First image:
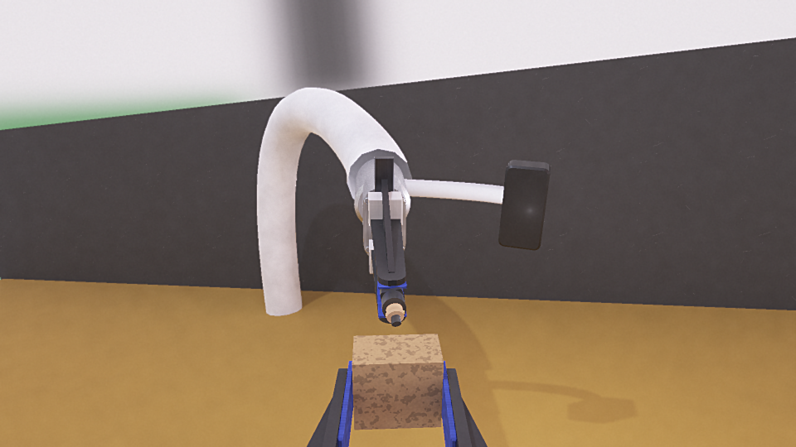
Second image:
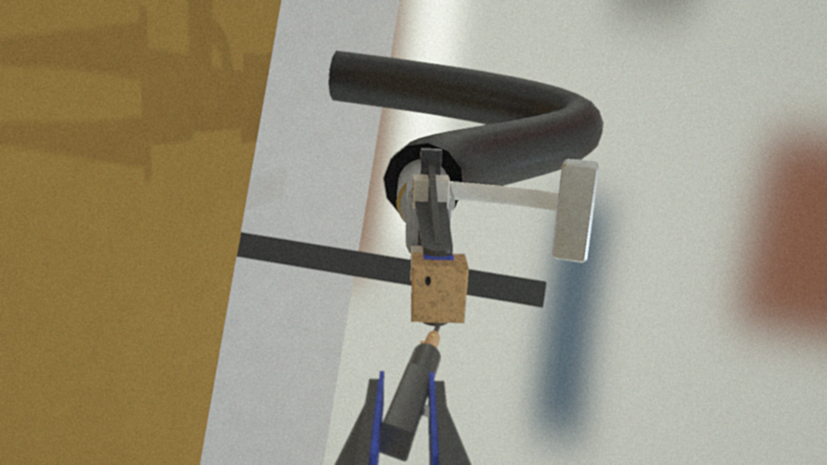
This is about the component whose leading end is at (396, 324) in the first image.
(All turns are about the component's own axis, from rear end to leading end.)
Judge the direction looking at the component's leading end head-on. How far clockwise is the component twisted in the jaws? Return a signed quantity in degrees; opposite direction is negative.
-11
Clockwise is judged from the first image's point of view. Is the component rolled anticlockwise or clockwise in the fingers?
anticlockwise
